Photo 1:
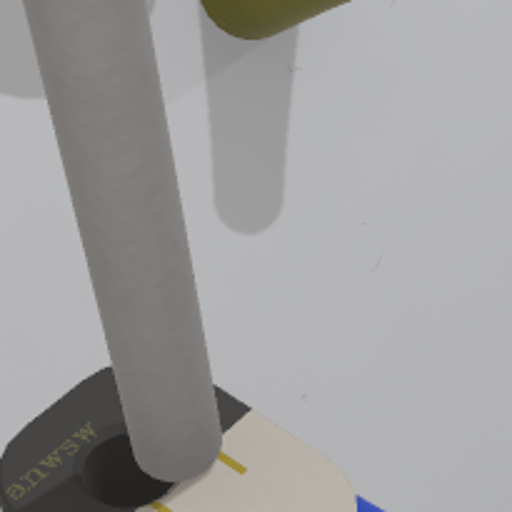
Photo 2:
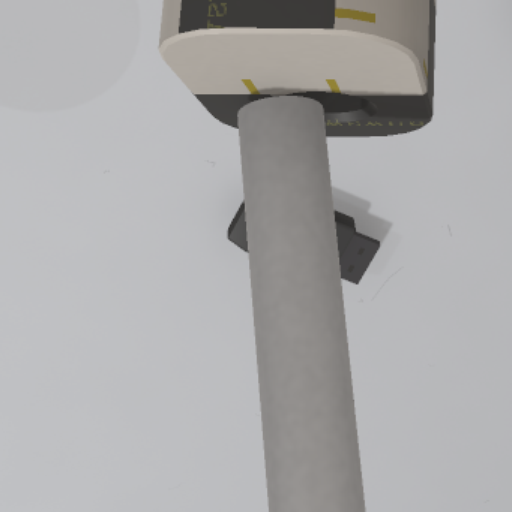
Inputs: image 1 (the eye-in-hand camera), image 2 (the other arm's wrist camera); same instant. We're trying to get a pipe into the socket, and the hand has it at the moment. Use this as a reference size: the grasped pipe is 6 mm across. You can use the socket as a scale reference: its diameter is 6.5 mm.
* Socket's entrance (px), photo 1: (130, 464)
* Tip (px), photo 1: (177, 442)
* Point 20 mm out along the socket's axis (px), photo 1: (111, 255)
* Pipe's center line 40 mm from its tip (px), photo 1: (96, 53)
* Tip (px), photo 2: (280, 112)
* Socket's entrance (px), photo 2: (325, 107)
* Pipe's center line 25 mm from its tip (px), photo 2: (313, 462)
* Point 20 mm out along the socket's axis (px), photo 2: (310, 380)
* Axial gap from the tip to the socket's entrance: 1 mm
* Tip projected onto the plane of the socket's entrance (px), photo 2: (281, 100)
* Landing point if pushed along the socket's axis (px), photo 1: (178, 451)
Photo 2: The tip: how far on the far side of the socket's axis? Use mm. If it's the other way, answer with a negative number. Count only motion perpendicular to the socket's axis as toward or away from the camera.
-1
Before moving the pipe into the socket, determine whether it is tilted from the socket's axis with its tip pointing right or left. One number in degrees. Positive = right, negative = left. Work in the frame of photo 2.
-8
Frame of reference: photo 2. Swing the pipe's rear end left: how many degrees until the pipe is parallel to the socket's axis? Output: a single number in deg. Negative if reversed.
+8
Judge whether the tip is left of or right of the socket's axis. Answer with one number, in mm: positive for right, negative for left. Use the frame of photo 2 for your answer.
-3
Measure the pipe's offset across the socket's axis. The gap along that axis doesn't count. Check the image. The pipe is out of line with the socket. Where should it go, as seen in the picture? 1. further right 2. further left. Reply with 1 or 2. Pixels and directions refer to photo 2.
1
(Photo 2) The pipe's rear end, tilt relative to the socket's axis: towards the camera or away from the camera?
Towards
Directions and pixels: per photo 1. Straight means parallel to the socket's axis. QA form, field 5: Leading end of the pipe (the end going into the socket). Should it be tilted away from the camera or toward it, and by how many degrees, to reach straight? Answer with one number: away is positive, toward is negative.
-9°
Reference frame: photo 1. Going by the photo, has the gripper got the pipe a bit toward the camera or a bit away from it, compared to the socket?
A bit away from the camera, 1 mm.
